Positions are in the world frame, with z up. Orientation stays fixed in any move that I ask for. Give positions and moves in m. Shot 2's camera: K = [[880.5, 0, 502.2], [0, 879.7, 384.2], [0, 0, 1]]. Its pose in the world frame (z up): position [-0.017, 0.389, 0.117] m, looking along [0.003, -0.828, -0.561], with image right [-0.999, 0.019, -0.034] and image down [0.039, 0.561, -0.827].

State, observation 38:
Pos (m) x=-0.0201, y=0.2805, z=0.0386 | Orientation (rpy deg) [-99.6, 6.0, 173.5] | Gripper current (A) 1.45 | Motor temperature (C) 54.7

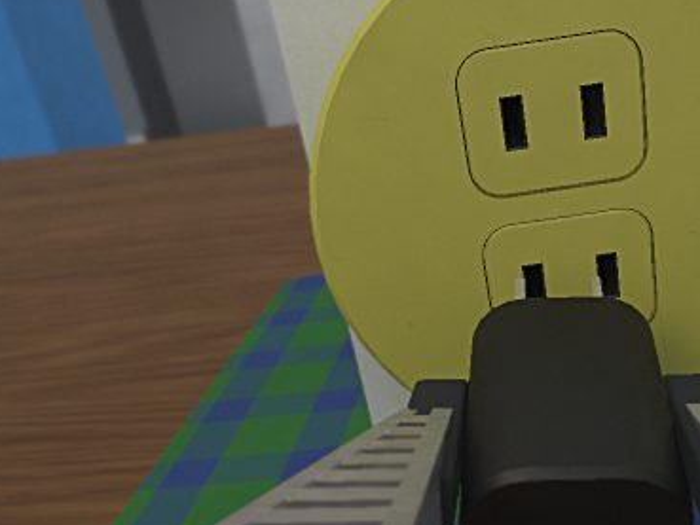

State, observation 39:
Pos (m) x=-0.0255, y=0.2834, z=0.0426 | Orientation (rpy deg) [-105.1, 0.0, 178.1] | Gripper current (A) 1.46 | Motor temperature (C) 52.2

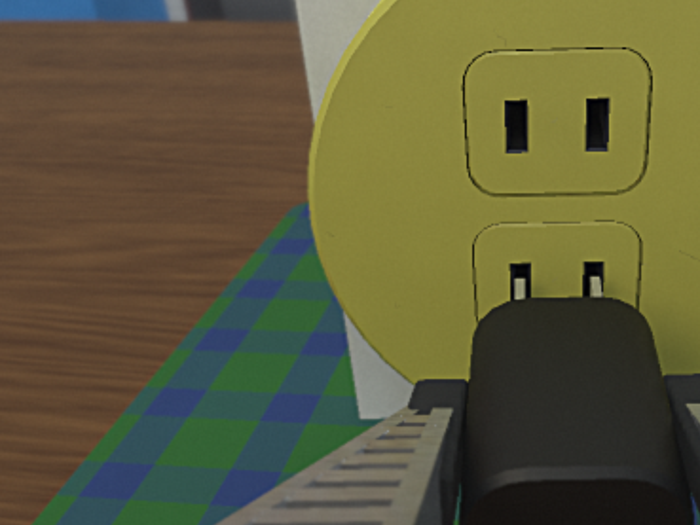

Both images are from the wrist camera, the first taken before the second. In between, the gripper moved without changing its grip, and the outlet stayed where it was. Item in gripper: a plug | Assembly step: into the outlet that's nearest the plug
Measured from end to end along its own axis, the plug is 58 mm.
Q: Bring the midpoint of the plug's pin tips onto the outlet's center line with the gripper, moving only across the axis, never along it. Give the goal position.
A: x=-0.0255, y=0.2834, z=0.0423

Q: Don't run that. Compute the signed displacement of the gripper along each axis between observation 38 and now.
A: x=-0.0054, y=0.0029, z=0.0040
